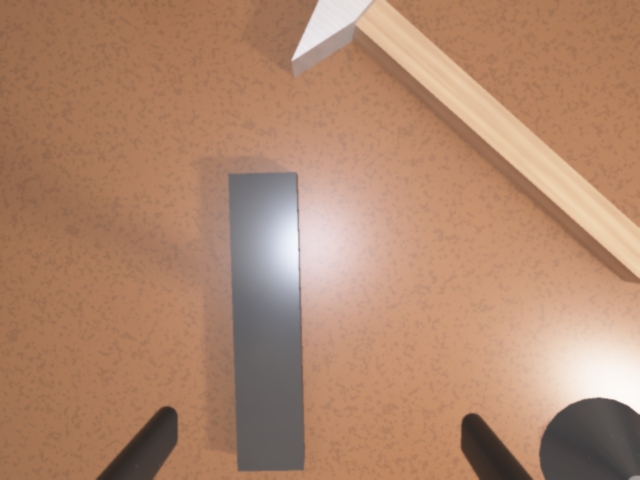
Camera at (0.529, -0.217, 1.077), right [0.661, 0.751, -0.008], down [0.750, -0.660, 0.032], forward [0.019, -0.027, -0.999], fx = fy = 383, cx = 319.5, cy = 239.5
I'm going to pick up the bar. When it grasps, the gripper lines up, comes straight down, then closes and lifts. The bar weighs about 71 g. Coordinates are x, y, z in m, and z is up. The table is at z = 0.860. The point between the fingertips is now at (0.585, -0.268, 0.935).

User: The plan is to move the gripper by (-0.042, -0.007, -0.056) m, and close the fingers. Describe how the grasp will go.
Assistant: The fingers miss it, and close on air.

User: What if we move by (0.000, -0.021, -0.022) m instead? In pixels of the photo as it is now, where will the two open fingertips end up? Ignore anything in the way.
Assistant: (162, 431) and (403, 437)

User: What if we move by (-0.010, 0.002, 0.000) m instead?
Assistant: (164, 402) and (445, 409)

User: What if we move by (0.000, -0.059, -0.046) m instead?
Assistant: (126, 455) and (336, 460)

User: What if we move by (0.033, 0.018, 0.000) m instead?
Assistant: (273, 460) and (553, 467)
